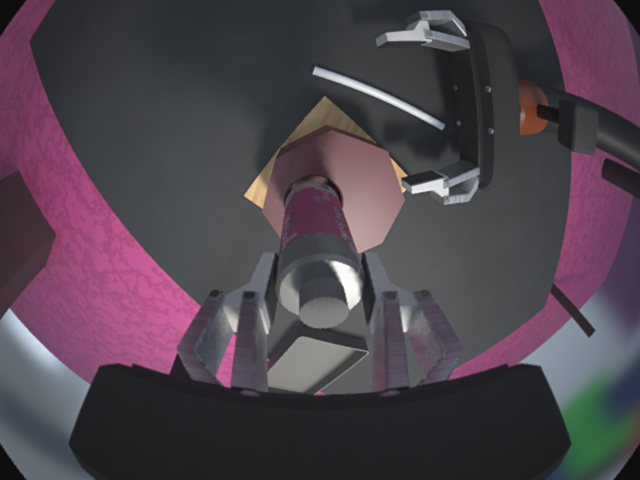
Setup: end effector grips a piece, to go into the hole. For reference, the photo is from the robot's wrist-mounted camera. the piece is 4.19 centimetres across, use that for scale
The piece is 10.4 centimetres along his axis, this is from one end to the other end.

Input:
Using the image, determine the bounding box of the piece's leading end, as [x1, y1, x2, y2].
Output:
[288, 183, 336, 227]
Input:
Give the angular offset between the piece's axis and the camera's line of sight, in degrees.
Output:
25°
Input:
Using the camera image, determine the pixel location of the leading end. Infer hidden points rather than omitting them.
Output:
[312, 206]
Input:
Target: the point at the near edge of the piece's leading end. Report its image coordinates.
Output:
[311, 183]
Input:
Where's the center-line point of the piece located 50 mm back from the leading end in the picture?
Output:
[316, 242]
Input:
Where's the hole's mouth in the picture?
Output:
[313, 203]
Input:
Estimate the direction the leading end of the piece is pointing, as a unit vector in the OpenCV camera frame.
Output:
[-0.07, -0.55, 0.83]
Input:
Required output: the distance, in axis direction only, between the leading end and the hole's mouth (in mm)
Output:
2.2 mm
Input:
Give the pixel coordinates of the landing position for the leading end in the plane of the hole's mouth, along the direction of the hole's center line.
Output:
[312, 205]
